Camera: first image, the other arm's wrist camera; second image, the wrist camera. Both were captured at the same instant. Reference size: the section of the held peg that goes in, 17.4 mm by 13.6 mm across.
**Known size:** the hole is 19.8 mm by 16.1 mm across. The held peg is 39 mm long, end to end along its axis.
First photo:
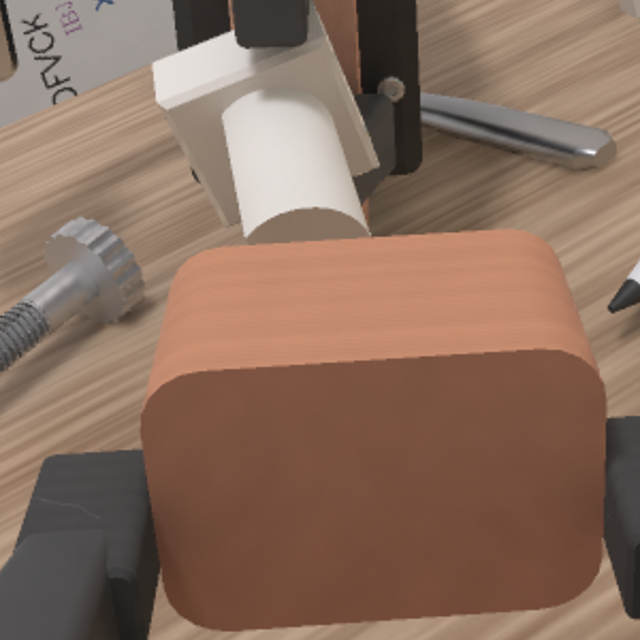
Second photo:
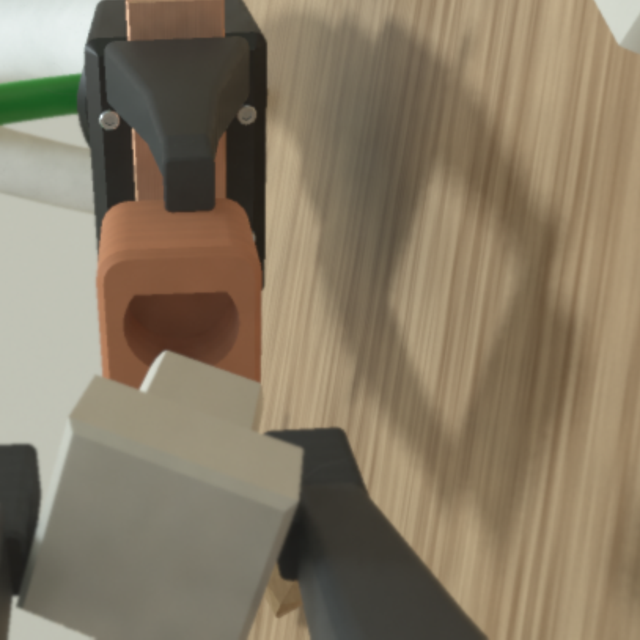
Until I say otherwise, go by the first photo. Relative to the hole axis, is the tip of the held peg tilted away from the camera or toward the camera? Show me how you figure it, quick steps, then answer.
Tip at (304, 264)
30 mm back along its center line: (270, 125)
If it were straight, that would be at (308, 160)
The difference has a component of 36.4 px toward the camera
At about 6.39 px/mm, that's 36.4 / 6.39 = 5.7 mm
Its back end leans asin(5.7 / 30) = 11° that way, so its tip points away from the camera
=> away

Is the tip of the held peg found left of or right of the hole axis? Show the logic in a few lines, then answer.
Tip at (304, 264), hole at (317, 356)
Gap along the axis ≈ 23.3 mm
Pushed straight in, it lands at (300, 376)
Its miss has a component of 16.5 px left
Scale that way ≈ 9.72 px/mm
Offset = 16.5 / 9.72 = 1.7 mm
=> left

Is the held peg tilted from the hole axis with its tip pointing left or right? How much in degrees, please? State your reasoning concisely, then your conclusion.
Tip at (304, 264)
30 mm back along its center line: (270, 125)
If it were straight, that would be at (308, 160)
The difference has a component of 38.0 px left
At about 7.01 px/mm, that's 38.0 / 7.01 = 5.4 mm
Its back end leans asin(5.4 / 30) = 10° that way, so its tip points right
=> right, 10 degrees

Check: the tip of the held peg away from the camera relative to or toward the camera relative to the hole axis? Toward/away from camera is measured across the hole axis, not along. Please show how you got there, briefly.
The first photo: tip at (304, 264), hole at (317, 356)
The second photo: tip at (203, 396), hole at (181, 325)
Let g be the gap along the axis, d the offset away from the first photo's camera, and s the offset to the right in the first photo
s ≈ -1.7 mm
In the first photo it looks 11.0 mm out along the axis: 0.56 g - 0.83 d - 0.01 s = 11.0
In the second photo it looks 2.4 mm across the axis (right is positive): 1.0 d + 0.05 s = 2.4
Solving: g = 23.3 mm, d = 2.5 mm
=> away

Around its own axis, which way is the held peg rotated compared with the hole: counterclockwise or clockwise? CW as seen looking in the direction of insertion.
clockwise

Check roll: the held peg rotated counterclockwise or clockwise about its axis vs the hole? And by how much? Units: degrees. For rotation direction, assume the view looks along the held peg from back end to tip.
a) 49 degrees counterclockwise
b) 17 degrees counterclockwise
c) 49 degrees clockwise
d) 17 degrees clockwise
d
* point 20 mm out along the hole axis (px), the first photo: (319, 259)
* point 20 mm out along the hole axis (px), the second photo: (186, 394)
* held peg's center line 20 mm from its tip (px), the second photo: (179, 468)
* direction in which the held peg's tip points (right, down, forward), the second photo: [0.21, -0.22, 0.95]
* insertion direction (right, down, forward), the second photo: [0.00, -0.37, 0.93]
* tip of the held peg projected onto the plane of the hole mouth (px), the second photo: (195, 315)

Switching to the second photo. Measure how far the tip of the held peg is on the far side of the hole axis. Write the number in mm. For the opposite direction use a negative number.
-1.8

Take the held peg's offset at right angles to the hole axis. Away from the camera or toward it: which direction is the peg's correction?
Away from the camera.

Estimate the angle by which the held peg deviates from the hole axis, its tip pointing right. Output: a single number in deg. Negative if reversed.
+11

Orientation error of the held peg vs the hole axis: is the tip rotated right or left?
right
